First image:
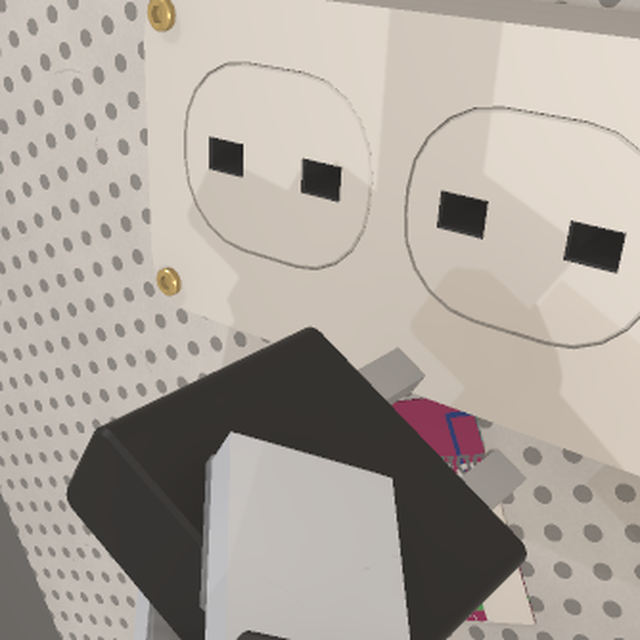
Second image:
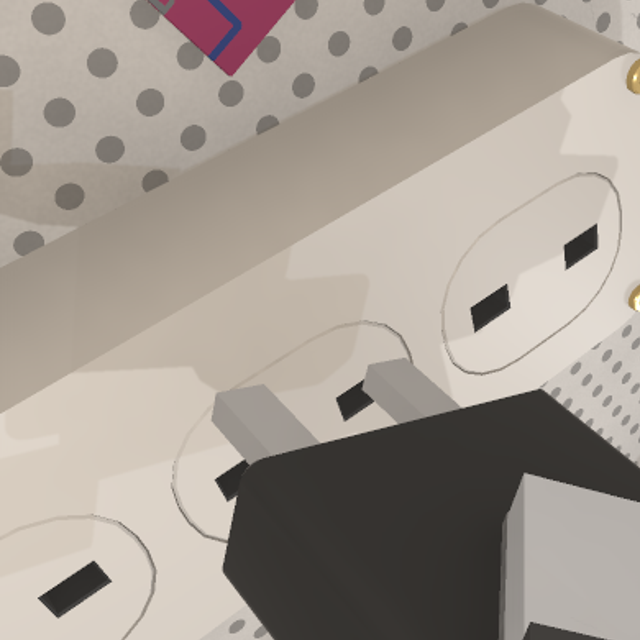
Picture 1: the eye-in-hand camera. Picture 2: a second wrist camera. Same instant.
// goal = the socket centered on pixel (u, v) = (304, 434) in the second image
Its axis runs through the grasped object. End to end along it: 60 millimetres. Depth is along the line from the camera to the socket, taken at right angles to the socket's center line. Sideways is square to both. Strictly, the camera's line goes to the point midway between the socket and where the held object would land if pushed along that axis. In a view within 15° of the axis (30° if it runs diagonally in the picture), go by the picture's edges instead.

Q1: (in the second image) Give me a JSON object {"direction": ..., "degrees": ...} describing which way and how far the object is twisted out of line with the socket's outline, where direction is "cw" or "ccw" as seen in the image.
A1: {"direction": "cw", "degrees": 29}

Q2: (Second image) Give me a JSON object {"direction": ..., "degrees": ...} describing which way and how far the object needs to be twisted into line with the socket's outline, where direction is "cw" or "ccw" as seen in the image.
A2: {"direction": "ccw", "degrees": 29}

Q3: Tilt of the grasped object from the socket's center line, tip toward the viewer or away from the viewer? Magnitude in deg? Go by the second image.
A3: 1 deg toward

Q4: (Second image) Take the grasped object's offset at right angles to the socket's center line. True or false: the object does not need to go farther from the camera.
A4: False

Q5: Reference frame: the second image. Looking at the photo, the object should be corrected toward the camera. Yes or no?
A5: No

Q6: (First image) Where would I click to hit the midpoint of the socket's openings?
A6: x=525, y=230

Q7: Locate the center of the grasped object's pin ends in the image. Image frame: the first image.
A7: x=455, y=418

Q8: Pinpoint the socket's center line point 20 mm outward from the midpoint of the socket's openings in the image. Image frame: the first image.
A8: x=460, y=264

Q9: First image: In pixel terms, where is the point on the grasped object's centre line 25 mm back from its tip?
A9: x=365, y=481

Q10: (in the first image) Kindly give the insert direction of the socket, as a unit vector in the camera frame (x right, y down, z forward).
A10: [0.63, -0.39, 0.67]

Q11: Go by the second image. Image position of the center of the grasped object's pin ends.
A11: x=313, y=384

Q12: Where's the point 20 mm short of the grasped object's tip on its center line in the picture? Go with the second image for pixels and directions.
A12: x=406, y=477

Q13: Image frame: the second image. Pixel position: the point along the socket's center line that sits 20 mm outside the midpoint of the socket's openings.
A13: x=377, y=510

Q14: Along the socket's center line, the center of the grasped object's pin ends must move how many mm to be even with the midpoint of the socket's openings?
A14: 16.1 mm

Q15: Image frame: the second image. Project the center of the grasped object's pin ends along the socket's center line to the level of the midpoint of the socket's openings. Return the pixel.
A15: x=250, y=322

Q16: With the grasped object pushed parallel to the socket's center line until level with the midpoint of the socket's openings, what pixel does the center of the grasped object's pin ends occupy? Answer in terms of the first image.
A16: x=504, y=382
